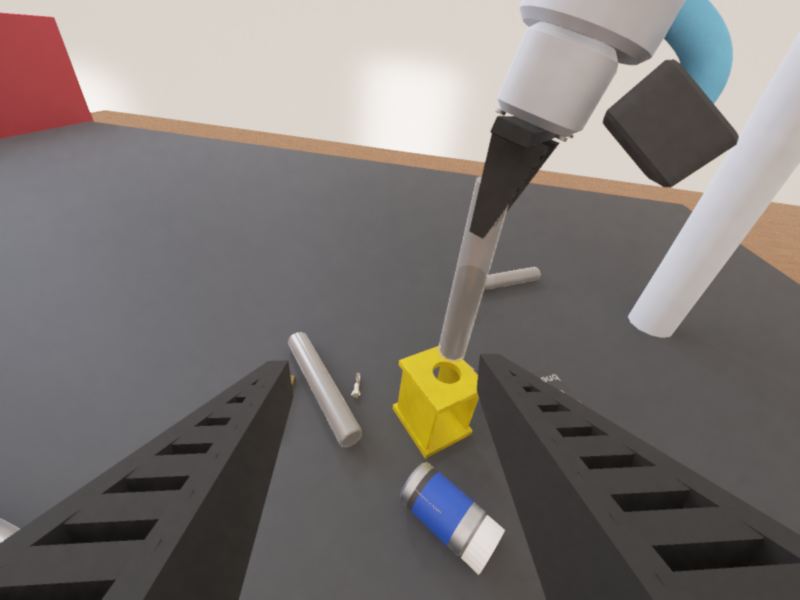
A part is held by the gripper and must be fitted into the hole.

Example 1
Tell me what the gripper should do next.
It's lined up and straight, so push it straight in.
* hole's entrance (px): [446, 372]
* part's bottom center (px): [451, 353]
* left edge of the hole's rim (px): [432, 368]
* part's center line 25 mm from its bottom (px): [458, 326]
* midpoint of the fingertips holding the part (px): [483, 228]
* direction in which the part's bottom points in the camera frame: [-0.10, 0.80, 0.59]
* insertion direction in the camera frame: [-0.10, 0.80, 0.59]
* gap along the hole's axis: 20 mm
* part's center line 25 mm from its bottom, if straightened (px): [458, 326]
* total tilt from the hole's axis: 0 degrees
